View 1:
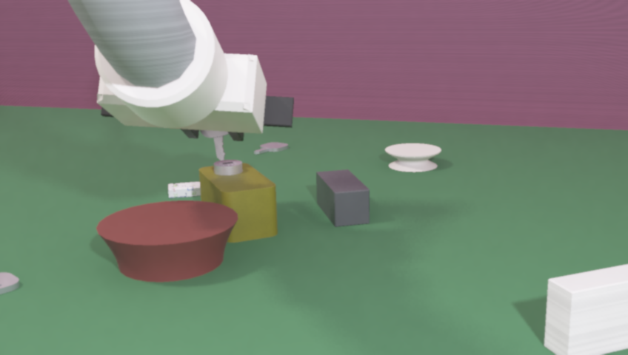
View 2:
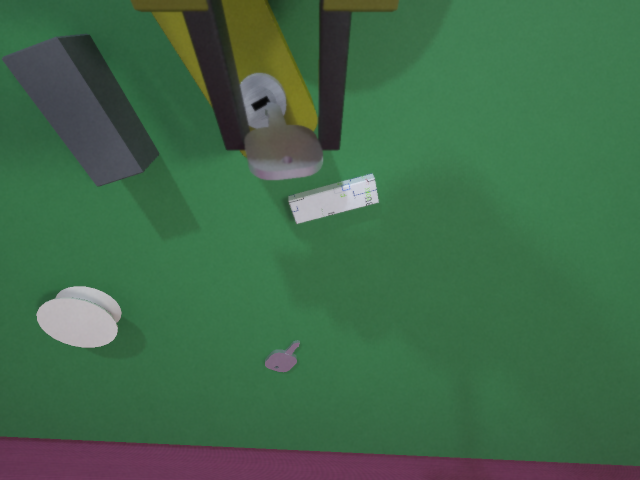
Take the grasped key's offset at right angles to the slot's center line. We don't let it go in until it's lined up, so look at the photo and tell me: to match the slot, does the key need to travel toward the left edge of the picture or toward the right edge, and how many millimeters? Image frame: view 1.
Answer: Toward the right edge, 3.8 mm

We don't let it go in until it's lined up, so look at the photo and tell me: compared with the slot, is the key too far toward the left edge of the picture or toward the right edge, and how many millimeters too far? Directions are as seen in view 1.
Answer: Toward the left edge, 3.8 mm

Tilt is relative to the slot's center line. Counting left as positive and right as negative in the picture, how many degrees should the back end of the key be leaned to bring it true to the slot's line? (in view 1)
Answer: -6°

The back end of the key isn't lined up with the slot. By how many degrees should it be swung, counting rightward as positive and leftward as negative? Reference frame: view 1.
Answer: +6°

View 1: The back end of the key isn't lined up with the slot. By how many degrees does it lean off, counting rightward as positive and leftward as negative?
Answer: -6°

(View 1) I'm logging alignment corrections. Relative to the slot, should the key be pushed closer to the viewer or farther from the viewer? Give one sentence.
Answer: It should be pushed closer to the viewer.

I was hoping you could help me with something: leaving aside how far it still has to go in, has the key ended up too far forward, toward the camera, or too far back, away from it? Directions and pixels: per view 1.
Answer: back

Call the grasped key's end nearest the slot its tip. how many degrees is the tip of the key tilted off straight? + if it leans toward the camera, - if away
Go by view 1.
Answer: +18°

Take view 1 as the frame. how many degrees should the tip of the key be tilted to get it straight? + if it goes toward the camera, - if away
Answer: -18°

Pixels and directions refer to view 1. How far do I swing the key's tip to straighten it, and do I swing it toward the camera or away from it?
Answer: 18°, away from the camera
